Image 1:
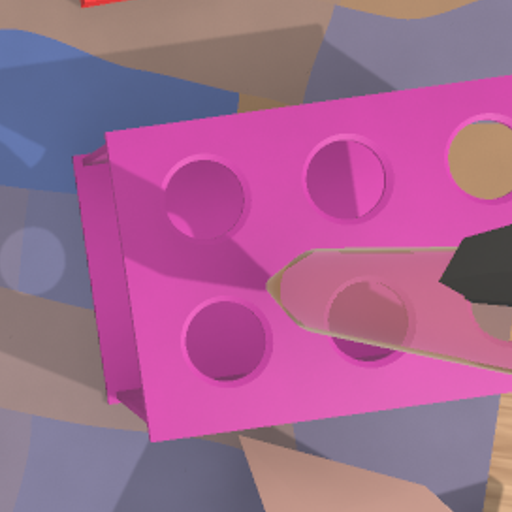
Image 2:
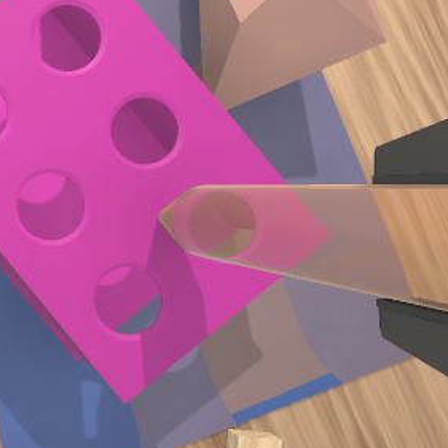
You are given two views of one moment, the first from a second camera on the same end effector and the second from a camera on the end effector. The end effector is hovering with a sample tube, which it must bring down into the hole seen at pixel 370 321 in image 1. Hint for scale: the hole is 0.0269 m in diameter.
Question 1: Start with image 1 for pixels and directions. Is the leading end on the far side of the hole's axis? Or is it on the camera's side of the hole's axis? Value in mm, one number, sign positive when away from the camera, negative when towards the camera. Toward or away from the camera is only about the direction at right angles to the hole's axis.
-34.0
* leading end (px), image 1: (275, 286)
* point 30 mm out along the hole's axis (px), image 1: (455, 335)
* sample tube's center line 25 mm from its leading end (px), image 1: (329, 291)
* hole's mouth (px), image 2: (145, 130)
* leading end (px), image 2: (166, 217)
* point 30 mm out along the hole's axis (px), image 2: (197, 119)
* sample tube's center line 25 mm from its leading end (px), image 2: (212, 221)
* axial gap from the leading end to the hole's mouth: 2.1 mm
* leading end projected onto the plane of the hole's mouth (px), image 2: (163, 216)
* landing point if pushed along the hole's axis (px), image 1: (271, 285)
